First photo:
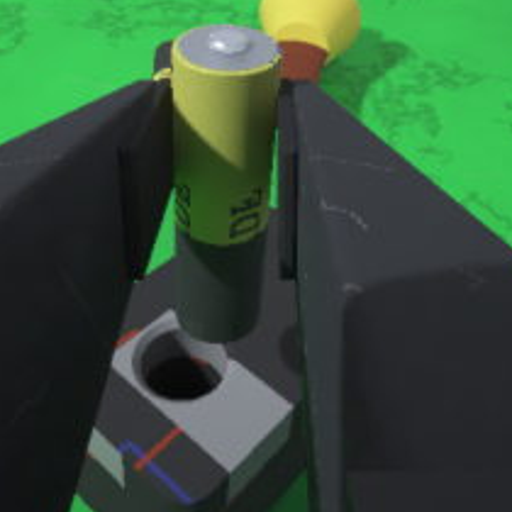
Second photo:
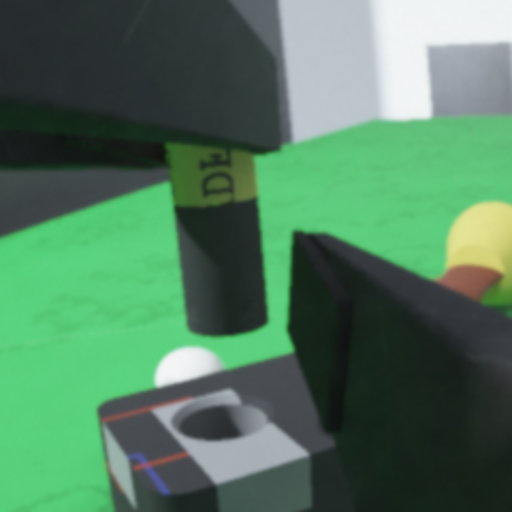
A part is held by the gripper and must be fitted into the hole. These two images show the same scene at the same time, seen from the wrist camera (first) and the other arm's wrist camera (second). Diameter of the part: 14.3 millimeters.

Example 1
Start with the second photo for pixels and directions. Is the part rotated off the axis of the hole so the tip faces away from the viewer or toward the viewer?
Toward

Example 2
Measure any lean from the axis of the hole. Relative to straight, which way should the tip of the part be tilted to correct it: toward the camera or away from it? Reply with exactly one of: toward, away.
away

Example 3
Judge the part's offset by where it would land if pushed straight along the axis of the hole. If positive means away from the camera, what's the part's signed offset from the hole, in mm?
-8.0 mm
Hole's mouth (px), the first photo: (184, 358)
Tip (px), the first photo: (218, 311)
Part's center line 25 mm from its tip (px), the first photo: (222, 196)
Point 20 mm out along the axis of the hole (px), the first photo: (185, 287)
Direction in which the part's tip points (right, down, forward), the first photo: [-0.07, 0.82, 0.57]
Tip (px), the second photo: (228, 325)
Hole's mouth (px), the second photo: (222, 416)
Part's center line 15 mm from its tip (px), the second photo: (219, 239)
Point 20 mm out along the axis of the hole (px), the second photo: (212, 317)
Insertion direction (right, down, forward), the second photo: [0.12, 0.95, 0.29]
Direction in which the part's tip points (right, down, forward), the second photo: [0.11, 0.96, 0.25]
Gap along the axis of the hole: 21.0 mm
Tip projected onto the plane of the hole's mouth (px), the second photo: (238, 434)
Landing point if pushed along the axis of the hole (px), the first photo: (213, 386)
